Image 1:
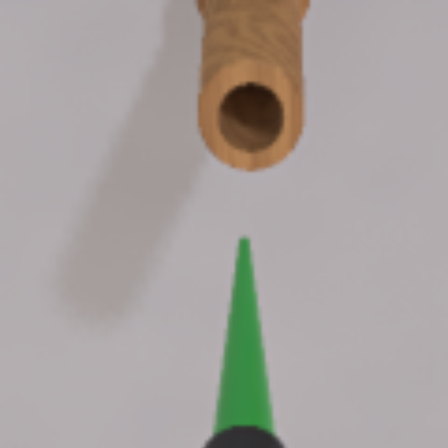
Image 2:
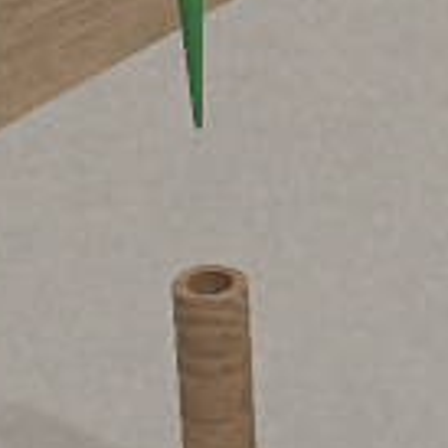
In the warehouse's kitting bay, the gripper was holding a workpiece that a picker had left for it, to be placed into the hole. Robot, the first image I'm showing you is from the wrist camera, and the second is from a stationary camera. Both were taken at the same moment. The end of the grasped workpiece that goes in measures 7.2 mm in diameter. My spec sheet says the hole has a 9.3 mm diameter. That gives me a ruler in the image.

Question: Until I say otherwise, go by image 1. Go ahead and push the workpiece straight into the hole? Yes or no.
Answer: Yes. It's lined up and straight, so slide it straight in.
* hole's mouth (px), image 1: (251, 118)
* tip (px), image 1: (244, 241)
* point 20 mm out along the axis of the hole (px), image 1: (249, 188)
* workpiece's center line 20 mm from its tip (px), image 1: (244, 329)
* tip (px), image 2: (198, 127)
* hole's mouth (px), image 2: (209, 282)
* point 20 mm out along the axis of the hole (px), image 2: (204, 190)
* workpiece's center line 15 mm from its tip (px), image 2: (193, 52)
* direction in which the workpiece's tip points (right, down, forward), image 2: [0.02, 0.87, 0.49]
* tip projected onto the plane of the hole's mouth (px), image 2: (207, 280)
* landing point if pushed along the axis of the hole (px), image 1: (246, 123)
